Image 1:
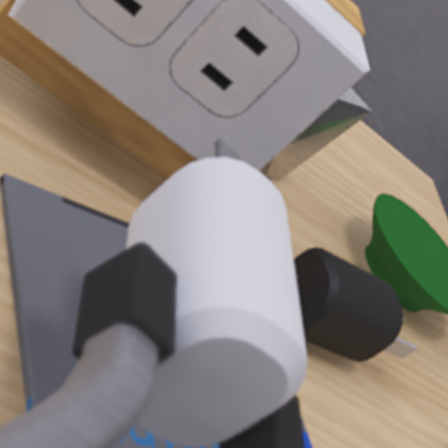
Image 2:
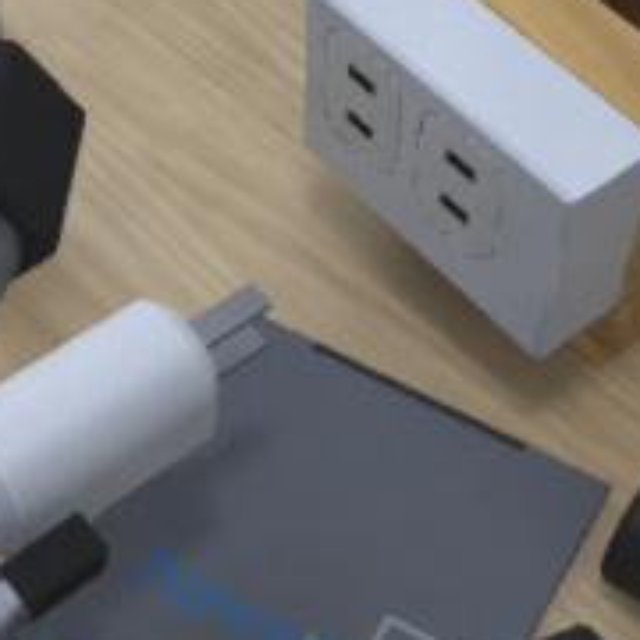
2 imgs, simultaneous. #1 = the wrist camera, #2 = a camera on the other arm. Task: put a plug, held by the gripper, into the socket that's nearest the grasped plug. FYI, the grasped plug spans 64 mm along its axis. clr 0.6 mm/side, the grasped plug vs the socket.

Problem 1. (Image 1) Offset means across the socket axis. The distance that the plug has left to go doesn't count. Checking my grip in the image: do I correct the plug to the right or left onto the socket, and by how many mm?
Right, 5.0 mm
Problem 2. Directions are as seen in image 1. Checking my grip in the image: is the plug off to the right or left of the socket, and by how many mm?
Left, 5.0 mm
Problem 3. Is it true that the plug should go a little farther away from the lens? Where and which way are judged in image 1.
No
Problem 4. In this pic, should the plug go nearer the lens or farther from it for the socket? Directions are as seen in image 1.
Nearer
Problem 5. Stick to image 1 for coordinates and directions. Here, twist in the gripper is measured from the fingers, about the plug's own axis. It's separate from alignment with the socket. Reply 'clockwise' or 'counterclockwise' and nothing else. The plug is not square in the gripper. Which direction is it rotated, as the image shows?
counterclockwise
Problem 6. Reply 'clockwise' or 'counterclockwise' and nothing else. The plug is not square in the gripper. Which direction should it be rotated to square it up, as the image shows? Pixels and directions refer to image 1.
clockwise
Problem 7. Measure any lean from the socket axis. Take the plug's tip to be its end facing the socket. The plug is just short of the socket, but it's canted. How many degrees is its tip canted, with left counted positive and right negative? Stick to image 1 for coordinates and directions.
+2°
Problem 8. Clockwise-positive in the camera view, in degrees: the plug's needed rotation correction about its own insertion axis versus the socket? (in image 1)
-3°
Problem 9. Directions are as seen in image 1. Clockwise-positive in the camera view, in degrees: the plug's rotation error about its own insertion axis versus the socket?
3°
